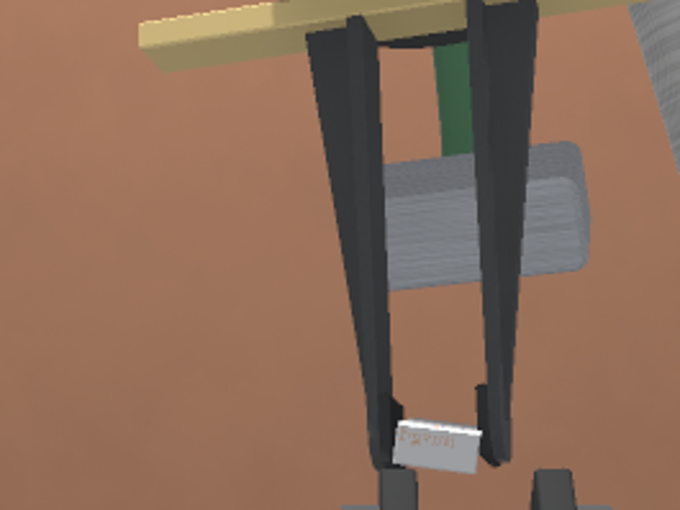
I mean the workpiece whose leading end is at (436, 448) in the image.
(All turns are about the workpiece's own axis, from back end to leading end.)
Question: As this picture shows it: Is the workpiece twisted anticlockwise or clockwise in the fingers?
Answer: clockwise
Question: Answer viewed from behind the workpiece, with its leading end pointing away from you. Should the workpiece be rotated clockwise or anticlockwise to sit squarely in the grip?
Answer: clockwise
